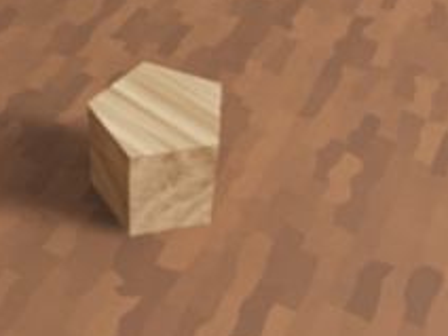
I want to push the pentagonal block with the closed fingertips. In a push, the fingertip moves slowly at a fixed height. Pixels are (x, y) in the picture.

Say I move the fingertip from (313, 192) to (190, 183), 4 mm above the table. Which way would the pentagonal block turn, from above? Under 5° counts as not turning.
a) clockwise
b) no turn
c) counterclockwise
b
